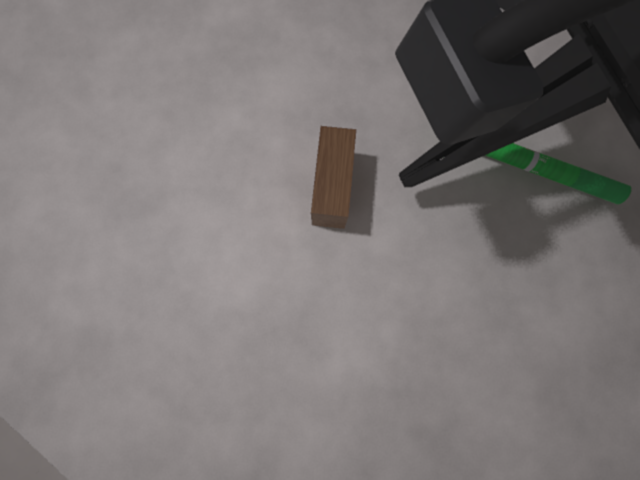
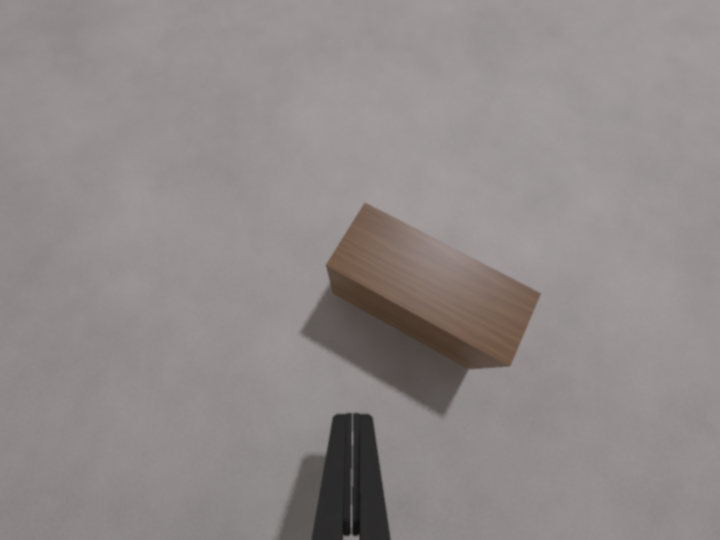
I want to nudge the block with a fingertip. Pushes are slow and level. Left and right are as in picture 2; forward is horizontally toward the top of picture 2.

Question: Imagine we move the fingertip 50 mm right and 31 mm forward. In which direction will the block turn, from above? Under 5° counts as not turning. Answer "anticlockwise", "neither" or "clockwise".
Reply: anticlockwise

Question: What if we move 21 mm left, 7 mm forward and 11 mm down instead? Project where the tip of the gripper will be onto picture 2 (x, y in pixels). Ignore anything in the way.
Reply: [290, 395]

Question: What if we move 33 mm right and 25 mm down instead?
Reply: [441, 412]
